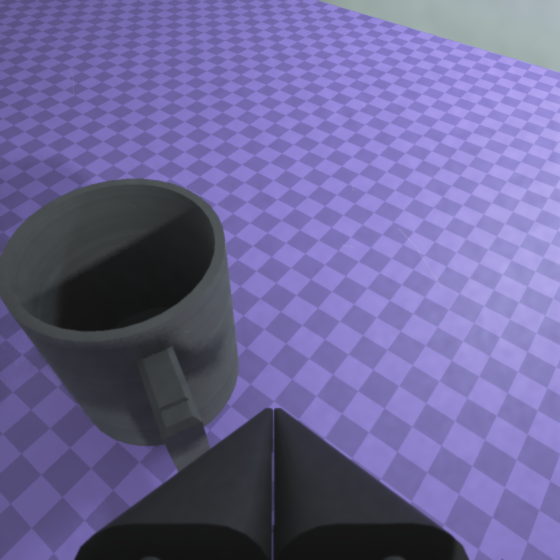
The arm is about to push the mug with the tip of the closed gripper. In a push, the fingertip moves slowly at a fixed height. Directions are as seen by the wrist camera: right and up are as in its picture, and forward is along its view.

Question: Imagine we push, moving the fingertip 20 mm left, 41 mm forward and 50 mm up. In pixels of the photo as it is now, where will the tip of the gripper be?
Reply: [220, 248]

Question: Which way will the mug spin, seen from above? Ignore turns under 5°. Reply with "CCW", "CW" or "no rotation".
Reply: CCW
